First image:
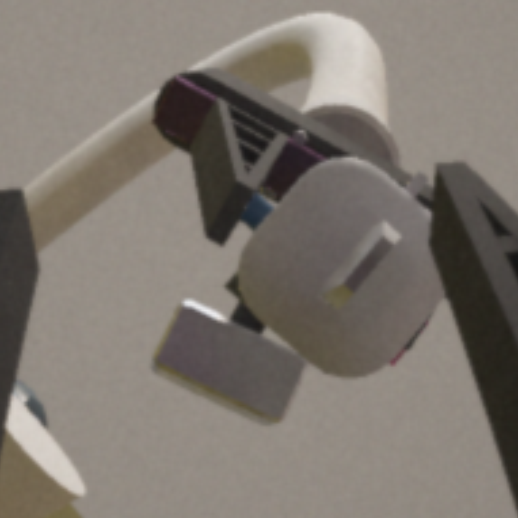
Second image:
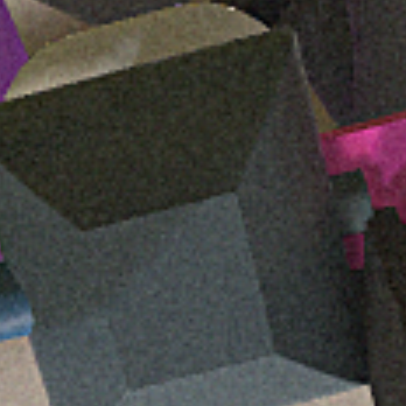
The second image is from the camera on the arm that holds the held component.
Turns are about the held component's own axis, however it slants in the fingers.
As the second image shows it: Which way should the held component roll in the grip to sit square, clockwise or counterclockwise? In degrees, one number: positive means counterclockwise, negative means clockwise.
-11.5

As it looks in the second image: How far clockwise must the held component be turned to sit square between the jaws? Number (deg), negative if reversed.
+11.5

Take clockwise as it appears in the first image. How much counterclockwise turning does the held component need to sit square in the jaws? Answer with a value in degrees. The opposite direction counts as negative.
+11.5

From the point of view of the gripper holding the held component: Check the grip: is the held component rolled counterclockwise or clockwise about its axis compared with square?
counterclockwise
